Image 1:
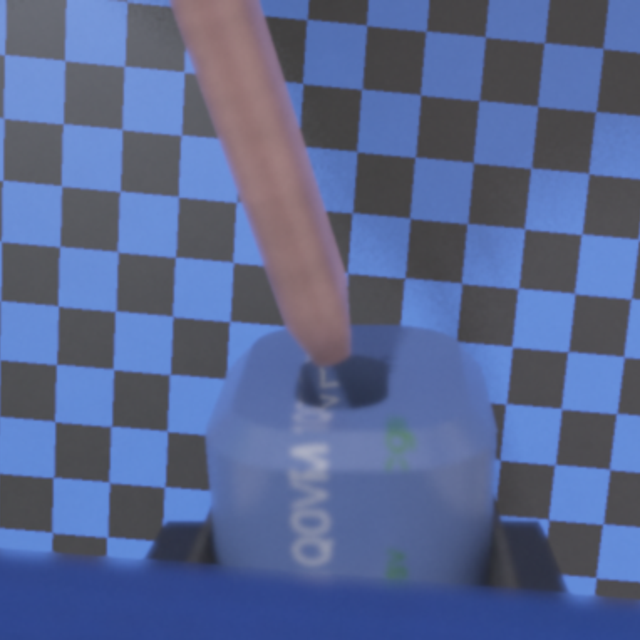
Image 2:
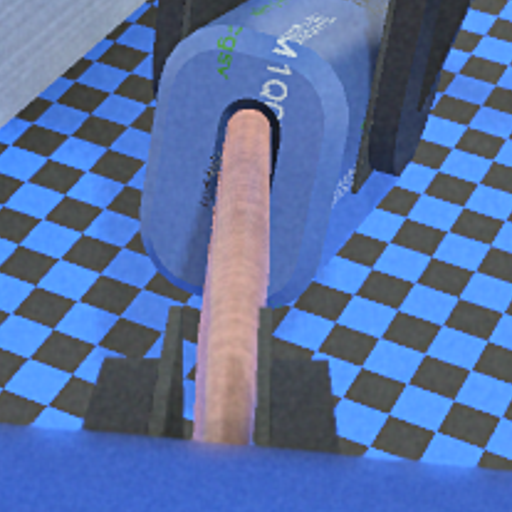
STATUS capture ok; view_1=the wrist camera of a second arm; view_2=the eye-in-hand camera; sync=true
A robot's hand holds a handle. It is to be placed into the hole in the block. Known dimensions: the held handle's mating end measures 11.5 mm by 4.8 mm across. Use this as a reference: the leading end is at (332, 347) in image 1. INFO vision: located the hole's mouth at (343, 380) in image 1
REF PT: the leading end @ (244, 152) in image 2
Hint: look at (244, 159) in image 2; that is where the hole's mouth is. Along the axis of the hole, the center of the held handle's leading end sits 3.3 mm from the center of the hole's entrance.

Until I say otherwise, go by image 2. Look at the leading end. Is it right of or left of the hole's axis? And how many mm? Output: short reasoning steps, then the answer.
Leading end at (244, 152), hole at (244, 159)
Gap along the axis ≈ 3.3 mm
Pushed straight in, it lands at (253, 145)
Its miss has a component of 8.6 px right
Scale that way ≈ 8.4 px/mm
Offset = 8.6 / 8.4 = 1.0 mm
Final answer: right, 1.0 mm

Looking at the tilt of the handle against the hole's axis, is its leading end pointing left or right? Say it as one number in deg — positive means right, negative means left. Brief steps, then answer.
Leading end at (244, 152)
50 mm back along its center line: (234, 292)
If it were straight, that would be at (65, 301)
The difference has a component of 160.8 px right
At about 11.03 px/mm, that's 160.8 / 11.03 = 14.6 mm
Its rear end leans asin(14.6 / 50) = 17° that way, so its leading end points left
Final answer: -17

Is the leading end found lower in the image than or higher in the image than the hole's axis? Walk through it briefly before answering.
Leading end at (244, 152), hole at (244, 159)
Gap along the axis ≈ 3.3 mm
Pushed straight in, it lands at (253, 145)
Its miss has a component of 15.0 px up in the image
Scale that way ≈ 8.69 px/mm
Offset = 15.0 / 8.69 = 1.7 mm
Final answer: higher

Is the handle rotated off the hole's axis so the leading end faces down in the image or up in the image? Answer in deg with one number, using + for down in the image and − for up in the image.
2
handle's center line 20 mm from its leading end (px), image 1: (243, 83)
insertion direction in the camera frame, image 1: [0.00, 0.87, 0.50]
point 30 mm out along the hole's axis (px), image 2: (150, 238)
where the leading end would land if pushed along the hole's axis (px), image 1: (333, 388)

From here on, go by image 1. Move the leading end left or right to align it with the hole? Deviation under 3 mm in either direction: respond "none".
none

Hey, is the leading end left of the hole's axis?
yes
